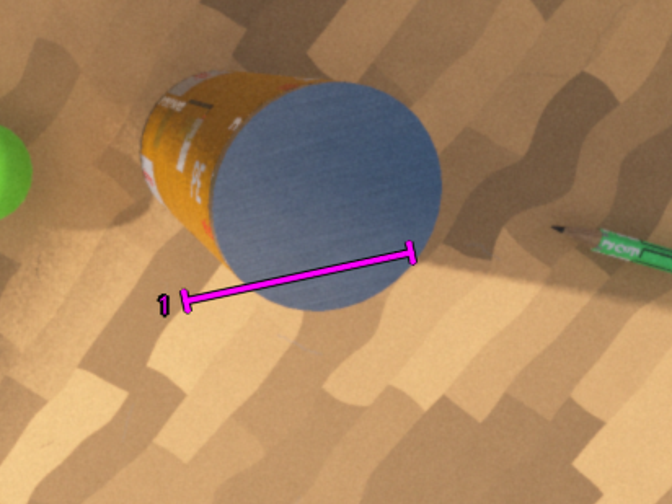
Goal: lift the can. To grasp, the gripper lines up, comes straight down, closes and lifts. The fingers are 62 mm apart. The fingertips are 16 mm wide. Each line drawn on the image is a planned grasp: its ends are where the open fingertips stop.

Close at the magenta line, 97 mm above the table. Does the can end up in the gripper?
No.
